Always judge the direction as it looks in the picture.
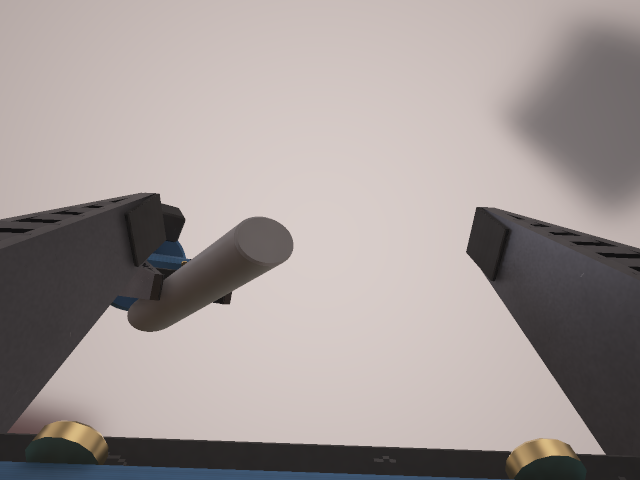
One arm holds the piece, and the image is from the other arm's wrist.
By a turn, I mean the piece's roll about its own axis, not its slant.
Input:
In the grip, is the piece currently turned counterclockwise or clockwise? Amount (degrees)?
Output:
19° counterclockwise

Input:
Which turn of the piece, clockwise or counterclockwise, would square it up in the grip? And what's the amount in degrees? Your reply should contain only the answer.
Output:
19° clockwise
